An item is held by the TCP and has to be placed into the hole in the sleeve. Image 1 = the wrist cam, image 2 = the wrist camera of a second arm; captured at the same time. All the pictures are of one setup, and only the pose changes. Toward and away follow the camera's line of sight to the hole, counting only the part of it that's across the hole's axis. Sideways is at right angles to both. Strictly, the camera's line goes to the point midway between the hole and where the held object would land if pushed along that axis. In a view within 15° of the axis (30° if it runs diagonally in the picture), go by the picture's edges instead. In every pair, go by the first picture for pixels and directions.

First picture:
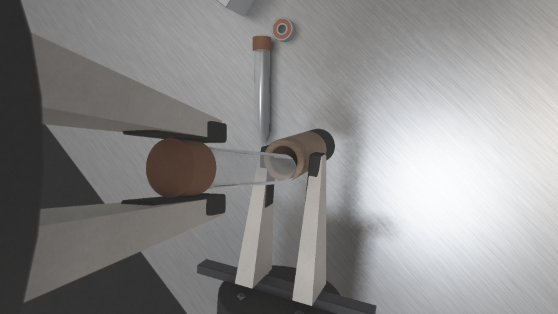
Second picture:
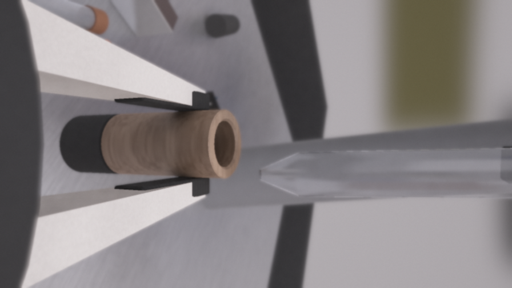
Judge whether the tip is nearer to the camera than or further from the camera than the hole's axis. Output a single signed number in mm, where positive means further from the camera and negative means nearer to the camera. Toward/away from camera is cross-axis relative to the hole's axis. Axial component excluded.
-7.5
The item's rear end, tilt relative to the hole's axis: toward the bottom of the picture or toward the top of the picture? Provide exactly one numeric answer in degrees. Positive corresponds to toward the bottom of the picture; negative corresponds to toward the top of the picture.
-9
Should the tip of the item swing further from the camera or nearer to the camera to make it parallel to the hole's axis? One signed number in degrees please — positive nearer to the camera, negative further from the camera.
4
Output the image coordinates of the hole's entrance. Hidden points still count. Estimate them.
[283, 160]
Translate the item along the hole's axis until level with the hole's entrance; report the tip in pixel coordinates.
[300, 164]
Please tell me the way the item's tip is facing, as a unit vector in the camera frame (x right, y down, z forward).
[0.38, 0.03, 0.92]

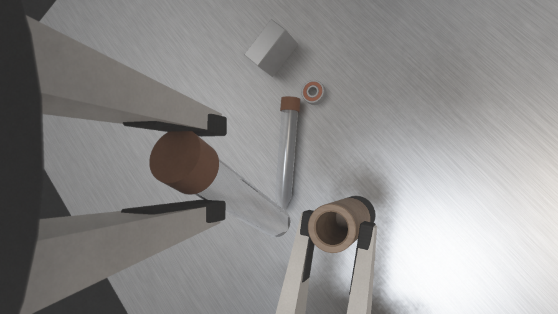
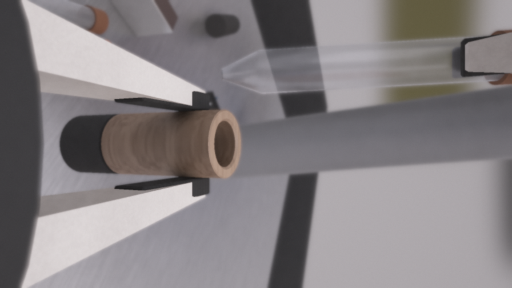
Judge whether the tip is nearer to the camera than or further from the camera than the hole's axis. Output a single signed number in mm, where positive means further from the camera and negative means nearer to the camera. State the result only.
20.0
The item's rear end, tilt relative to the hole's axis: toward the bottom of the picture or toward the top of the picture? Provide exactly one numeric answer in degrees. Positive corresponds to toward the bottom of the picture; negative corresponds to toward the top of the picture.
-18
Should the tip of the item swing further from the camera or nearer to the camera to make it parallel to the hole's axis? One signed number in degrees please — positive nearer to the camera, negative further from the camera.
9
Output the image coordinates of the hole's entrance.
[331, 228]
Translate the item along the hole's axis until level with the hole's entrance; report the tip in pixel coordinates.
[285, 228]
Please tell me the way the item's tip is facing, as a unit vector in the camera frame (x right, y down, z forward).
[0.33, 0.37, 0.87]

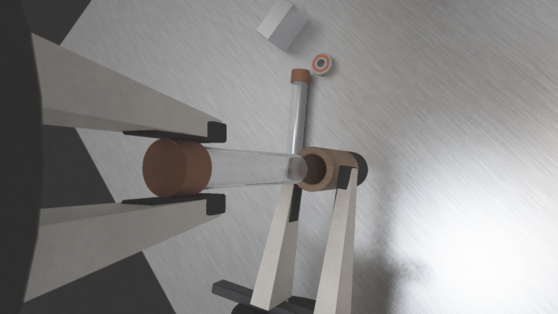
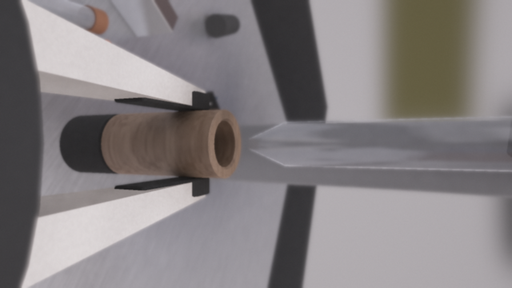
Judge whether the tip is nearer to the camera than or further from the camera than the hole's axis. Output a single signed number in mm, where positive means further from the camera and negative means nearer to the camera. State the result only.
0.0
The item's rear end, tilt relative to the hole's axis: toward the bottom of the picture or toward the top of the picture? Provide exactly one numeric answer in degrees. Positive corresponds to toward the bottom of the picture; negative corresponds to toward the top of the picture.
0
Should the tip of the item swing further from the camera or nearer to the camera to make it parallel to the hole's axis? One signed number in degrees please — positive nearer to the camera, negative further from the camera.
0
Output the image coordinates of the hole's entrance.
[311, 169]
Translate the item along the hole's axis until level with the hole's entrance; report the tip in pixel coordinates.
[311, 169]
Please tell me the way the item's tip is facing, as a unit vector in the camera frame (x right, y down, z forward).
[0.47, 0.03, 0.88]

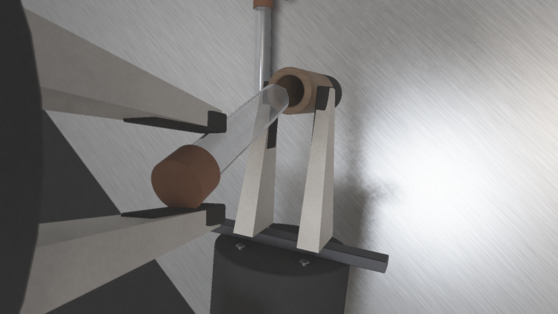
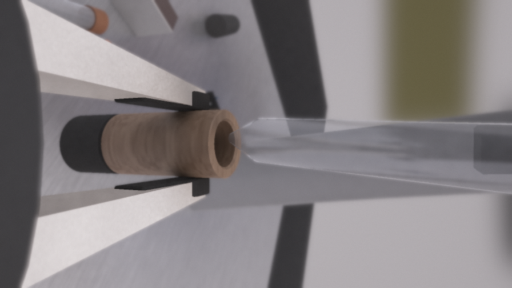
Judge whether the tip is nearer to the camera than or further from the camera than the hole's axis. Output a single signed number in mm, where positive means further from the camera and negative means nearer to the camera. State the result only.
1.9
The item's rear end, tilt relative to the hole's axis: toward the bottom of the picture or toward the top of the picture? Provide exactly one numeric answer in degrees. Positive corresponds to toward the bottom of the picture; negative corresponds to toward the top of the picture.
17
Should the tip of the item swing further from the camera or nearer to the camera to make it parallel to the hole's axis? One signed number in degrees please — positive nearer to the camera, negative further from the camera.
4
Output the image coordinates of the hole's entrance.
[288, 90]
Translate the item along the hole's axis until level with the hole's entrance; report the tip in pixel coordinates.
[284, 91]
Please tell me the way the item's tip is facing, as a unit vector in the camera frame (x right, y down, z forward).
[0.32, -0.42, 0.85]
